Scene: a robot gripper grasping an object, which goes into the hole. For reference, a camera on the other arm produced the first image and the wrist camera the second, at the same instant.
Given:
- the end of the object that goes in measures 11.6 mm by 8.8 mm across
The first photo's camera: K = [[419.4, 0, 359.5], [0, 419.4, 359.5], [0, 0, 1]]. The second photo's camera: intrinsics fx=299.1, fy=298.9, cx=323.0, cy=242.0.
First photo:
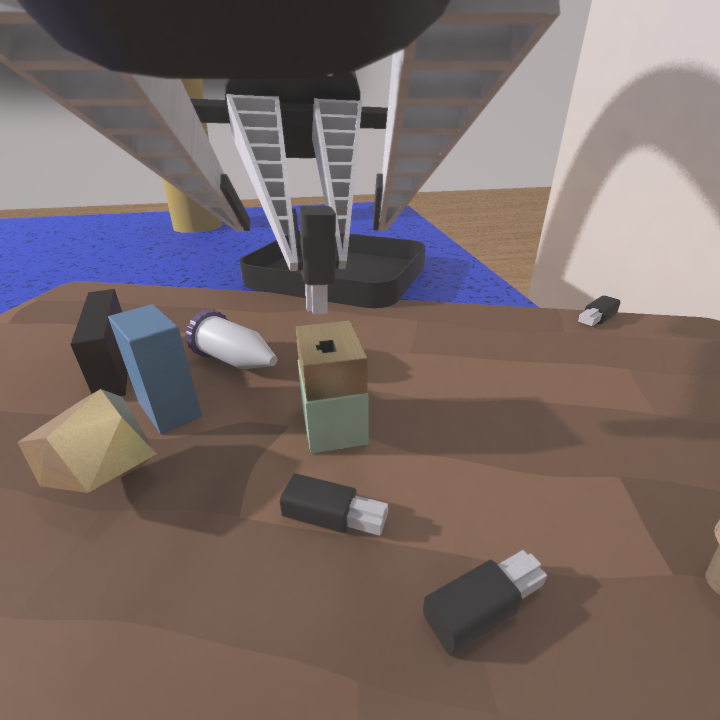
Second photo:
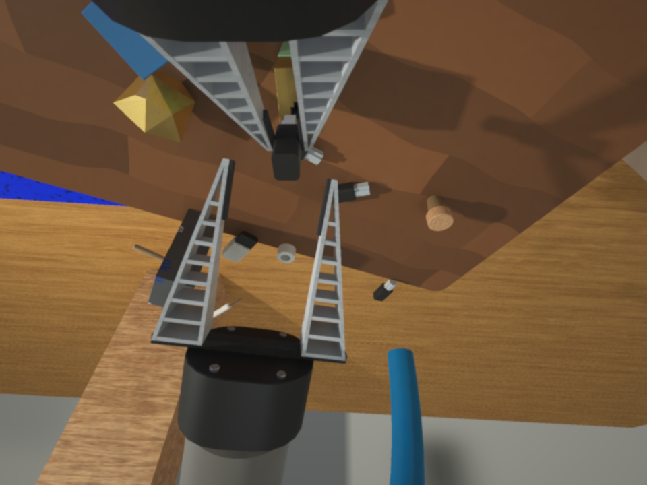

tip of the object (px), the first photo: [318, 308]
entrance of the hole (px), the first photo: [327, 346]
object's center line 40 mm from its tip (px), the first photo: [317, 221]
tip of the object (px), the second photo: [291, 123]
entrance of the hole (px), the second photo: [299, 111]
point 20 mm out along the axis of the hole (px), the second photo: [296, 126]
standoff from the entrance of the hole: 20 mm
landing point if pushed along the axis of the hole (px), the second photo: [294, 109]
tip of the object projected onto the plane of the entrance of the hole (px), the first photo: [320, 345]

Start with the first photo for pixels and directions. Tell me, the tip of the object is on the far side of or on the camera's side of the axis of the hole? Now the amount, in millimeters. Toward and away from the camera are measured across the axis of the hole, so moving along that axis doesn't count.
far side, 1 mm

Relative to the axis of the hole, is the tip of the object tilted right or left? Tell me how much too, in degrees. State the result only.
left, 3°

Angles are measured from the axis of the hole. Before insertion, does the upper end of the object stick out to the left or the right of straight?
right
